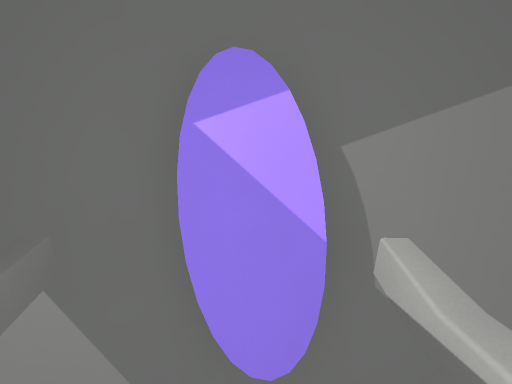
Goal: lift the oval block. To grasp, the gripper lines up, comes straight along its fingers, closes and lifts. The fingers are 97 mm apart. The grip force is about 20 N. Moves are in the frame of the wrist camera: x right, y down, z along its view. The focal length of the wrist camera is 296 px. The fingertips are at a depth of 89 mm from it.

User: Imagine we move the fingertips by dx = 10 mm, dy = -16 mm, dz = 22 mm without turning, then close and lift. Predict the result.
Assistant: It's held firmly, and lifts cleanly.

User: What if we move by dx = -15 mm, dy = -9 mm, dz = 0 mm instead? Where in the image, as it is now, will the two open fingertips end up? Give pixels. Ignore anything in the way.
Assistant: (4, 225) and (327, 226)

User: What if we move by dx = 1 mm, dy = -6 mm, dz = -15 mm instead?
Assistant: (17, 243) and (402, 244)

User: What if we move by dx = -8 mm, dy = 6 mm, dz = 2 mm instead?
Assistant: (32, 274) and (347, 274)
